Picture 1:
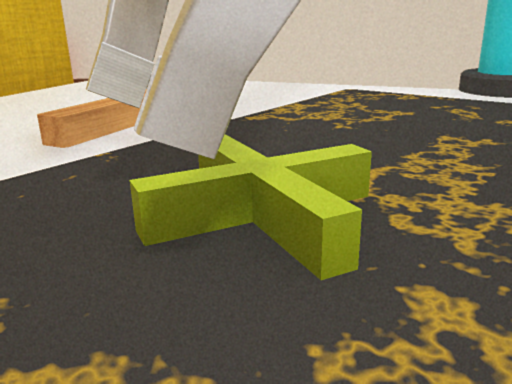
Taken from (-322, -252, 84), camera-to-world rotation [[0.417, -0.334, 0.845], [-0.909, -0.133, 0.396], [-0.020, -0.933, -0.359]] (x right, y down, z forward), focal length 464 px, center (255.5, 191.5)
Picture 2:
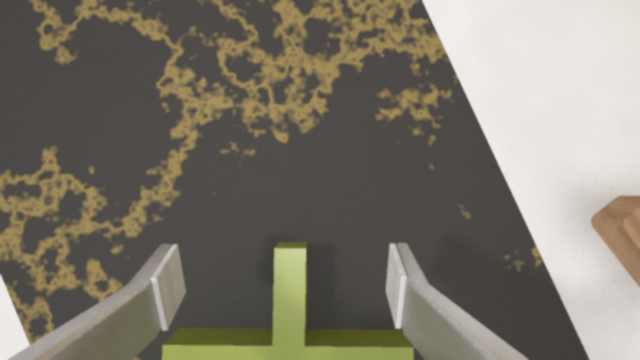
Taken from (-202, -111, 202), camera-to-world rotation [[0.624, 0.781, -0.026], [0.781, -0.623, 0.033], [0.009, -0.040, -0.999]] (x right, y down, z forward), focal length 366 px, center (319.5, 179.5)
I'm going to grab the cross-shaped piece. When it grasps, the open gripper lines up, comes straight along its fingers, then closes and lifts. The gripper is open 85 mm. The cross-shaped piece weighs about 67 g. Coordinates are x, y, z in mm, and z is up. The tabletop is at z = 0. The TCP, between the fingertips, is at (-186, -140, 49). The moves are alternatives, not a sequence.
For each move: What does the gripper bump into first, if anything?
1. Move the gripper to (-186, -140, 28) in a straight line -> Nothing
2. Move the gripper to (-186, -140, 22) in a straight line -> Nothing
